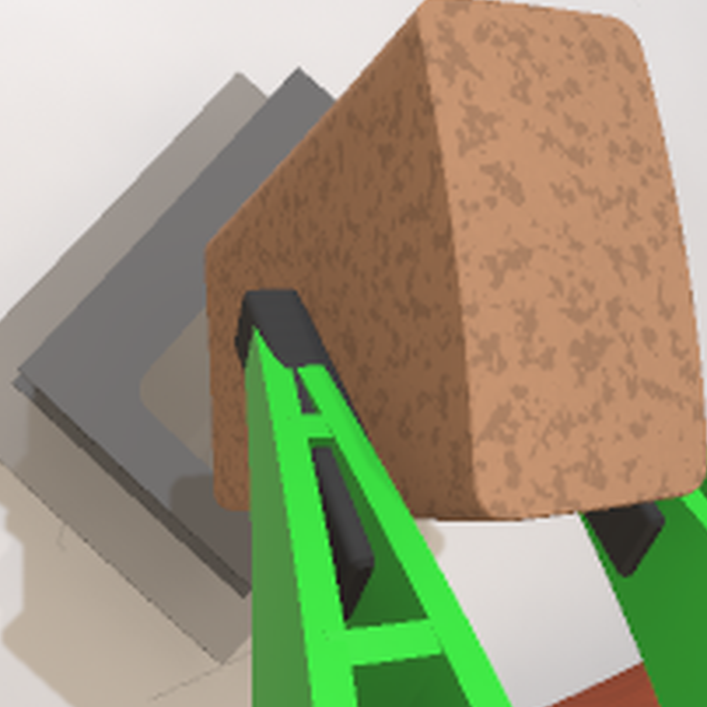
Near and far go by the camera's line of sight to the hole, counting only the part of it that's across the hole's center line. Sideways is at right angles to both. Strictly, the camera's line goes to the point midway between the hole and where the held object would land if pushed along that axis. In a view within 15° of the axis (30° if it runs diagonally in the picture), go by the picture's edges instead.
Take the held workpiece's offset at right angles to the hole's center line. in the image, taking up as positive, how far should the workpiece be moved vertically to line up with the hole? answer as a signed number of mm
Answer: +4 mm

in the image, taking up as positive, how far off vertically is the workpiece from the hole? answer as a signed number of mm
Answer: -4 mm

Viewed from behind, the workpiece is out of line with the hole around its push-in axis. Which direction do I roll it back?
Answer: Clockwise

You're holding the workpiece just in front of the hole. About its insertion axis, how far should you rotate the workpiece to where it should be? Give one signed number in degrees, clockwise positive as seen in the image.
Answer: +44°

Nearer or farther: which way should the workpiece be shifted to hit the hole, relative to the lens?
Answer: Farther

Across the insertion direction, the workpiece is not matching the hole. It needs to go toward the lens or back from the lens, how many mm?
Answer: Back from the lens, 8 mm.

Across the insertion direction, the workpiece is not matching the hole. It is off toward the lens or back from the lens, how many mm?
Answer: Toward the lens, 8 mm.
